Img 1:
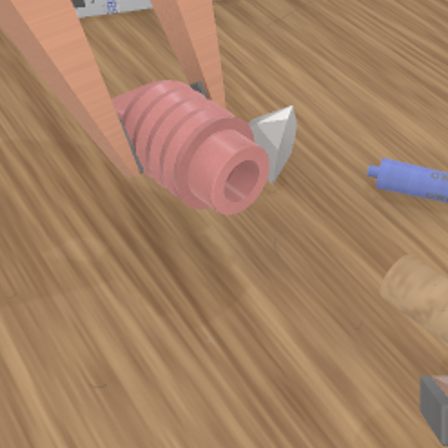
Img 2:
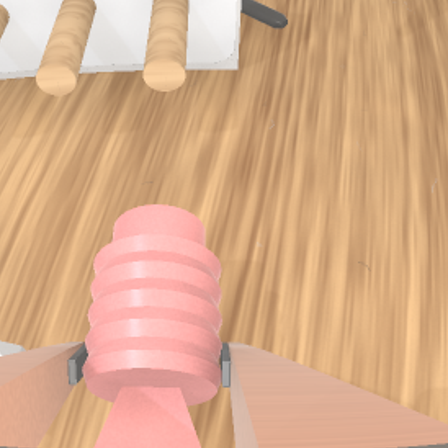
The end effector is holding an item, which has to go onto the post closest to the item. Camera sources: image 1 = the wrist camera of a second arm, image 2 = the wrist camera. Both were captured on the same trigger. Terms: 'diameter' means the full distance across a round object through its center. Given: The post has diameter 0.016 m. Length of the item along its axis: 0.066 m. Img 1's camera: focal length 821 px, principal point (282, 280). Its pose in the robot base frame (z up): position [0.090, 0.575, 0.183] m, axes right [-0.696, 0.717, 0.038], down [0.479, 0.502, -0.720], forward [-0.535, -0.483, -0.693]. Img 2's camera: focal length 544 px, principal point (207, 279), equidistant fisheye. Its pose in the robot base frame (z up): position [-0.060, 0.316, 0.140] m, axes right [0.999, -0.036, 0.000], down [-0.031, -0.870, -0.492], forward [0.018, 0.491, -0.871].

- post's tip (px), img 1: (397, 276)
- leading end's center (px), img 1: (241, 181)
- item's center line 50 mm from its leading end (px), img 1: (154, 121)
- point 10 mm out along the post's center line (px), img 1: (373, 260)
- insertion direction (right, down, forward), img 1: [0.69, 0.52, -0.50]
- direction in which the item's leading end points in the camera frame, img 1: [0.69, 0.52, -0.50]
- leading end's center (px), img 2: (159, 231)
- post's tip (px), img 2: (164, 75)
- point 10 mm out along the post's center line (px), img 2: (162, 92)
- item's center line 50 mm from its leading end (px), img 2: (151, 394)
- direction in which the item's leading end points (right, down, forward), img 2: [0.00, -0.87, 0.49]
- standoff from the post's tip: 70 mm
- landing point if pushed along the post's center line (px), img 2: (169, 80)
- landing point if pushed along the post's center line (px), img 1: (392, 285)
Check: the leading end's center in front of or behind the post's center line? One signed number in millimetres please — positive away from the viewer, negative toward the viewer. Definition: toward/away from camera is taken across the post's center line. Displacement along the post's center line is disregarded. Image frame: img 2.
2
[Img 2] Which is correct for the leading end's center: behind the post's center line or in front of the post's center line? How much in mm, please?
behind, 2 mm
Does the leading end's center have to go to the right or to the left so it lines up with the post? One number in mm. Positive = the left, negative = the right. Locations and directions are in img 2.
2
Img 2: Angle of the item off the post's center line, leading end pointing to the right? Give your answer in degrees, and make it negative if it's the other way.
0
